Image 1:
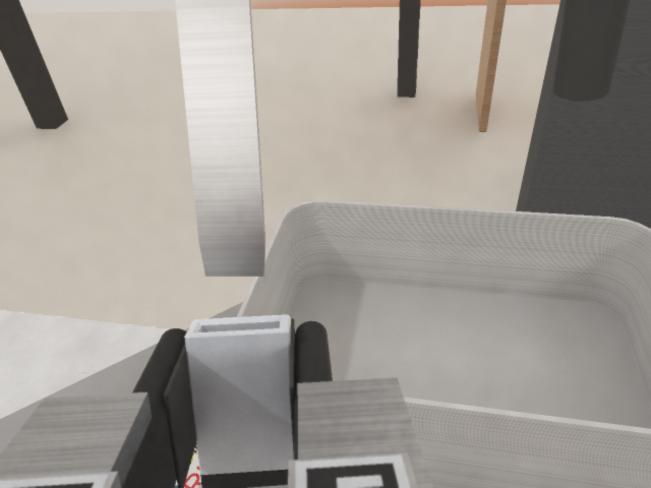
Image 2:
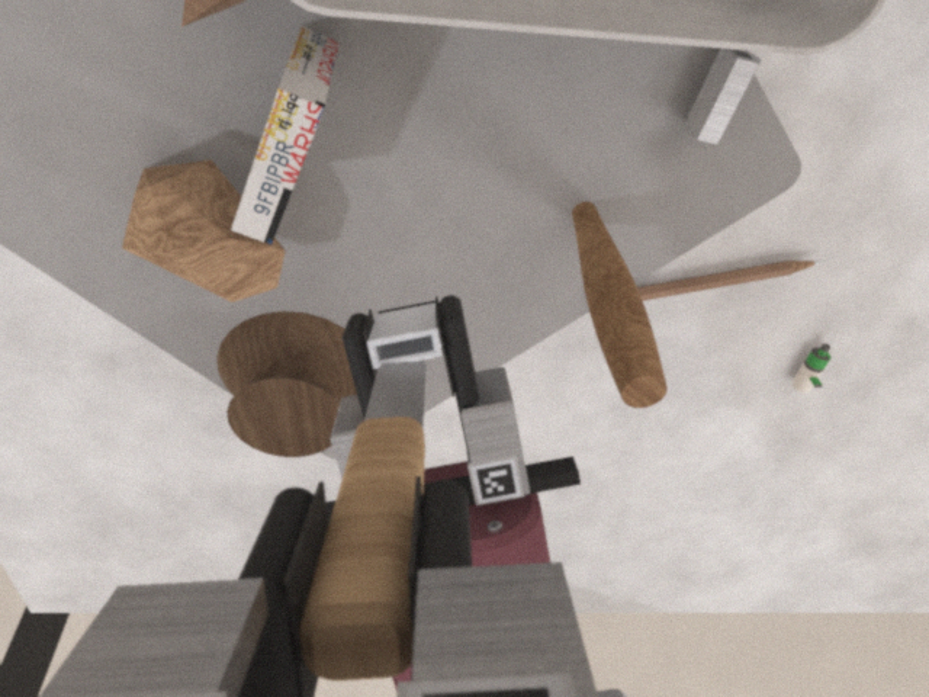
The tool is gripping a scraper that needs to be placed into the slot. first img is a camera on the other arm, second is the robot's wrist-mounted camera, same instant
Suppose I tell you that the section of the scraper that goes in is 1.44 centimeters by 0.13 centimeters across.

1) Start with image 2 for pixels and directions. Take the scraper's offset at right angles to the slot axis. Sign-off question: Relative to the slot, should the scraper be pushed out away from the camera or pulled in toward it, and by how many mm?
In toward the camera, 0.8 mm
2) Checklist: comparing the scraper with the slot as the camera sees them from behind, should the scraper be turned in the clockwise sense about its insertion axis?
No
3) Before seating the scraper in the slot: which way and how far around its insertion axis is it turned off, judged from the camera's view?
clockwise 8°
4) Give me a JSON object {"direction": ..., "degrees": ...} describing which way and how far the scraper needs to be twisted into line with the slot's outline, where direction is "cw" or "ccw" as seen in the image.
{"direction": "ccw", "degrees": 8}
